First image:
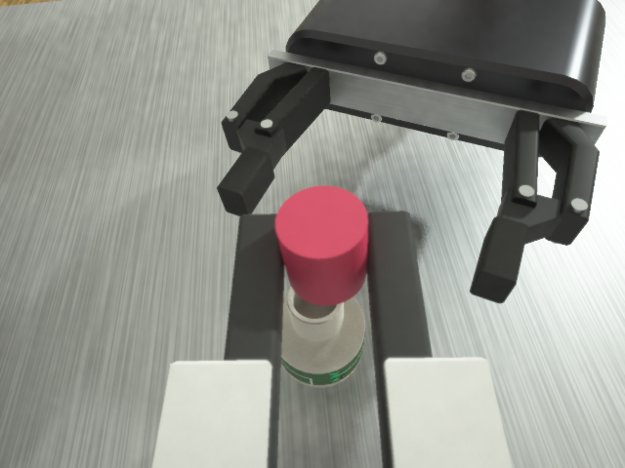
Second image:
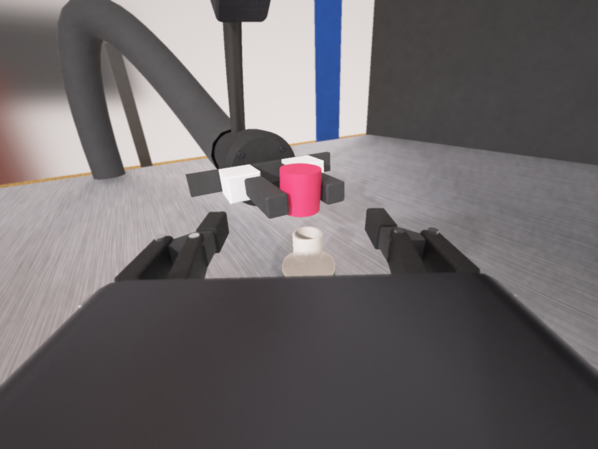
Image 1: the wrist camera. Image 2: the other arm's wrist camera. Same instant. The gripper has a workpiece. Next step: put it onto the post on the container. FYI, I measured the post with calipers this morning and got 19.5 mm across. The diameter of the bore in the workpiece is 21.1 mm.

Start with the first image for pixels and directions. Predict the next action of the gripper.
Swing the workpiece's top 2° nearer to the camera, pivoting on its bottom. Shift the workpiece 4.4 mm to the left. Then slide it straight on.
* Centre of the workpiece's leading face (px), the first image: (327, 270)
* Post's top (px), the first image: (315, 296)
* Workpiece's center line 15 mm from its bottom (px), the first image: (323, 242)
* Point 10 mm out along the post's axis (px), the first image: (313, 283)
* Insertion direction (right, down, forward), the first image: [0.05, 0.56, 0.83]
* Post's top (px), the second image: (307, 233)
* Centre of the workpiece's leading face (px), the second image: (300, 208)
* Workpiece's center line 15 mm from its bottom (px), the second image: (300, 185)
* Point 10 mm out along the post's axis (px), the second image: (307, 218)
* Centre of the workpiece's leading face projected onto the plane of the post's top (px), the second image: (301, 234)
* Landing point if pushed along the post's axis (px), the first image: (328, 296)
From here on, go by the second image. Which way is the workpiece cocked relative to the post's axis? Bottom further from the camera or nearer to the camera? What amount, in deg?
1° further
